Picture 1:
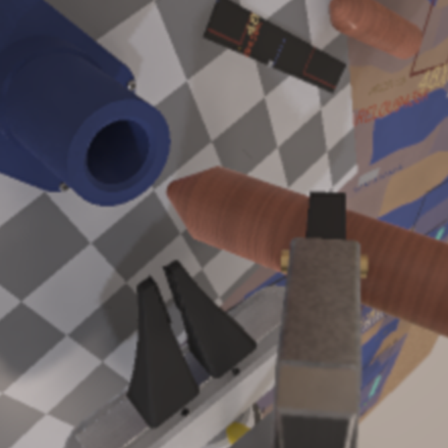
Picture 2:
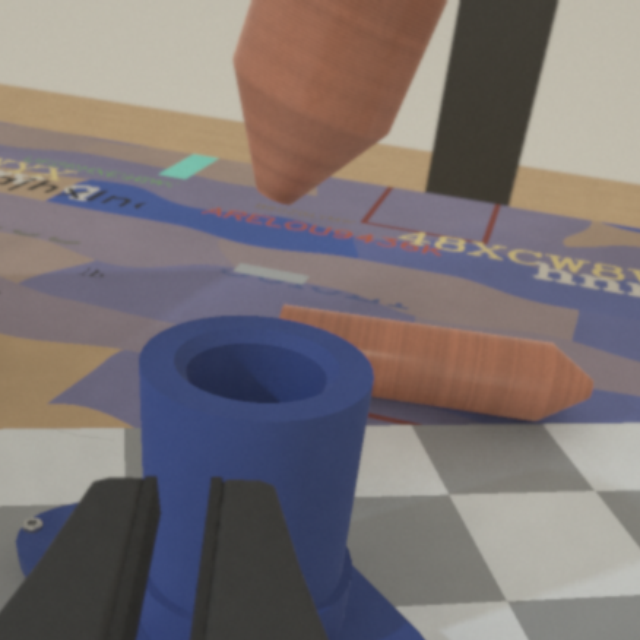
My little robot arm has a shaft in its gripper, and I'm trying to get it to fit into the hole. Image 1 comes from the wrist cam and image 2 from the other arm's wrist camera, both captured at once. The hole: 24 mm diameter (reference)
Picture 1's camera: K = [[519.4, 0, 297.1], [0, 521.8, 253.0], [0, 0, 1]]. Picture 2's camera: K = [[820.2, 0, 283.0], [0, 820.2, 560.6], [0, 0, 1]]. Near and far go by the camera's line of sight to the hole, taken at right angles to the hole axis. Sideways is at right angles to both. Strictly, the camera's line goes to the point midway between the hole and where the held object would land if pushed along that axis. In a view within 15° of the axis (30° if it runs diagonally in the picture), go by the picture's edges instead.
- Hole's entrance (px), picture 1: x=122, y=155
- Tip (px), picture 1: x=171, y=189
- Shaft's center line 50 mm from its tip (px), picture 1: x=315, y=241
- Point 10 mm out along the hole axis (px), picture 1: x=139, y=168
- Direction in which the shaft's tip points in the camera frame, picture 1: [-0.90, -0.34, 0.29]
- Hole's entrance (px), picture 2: x=257, y=362
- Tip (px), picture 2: x=274, y=195
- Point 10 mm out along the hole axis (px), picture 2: x=261, y=305
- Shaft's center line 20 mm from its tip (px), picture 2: x=329, y=50
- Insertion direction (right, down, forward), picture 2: [-0.08, 0.77, 0.63]
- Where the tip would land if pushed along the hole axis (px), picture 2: x=262, y=360
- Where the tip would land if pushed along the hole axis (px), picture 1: x=123, y=152
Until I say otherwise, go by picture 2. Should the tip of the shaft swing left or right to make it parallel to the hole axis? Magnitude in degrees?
Right, 17°
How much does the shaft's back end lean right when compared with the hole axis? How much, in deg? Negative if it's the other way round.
17
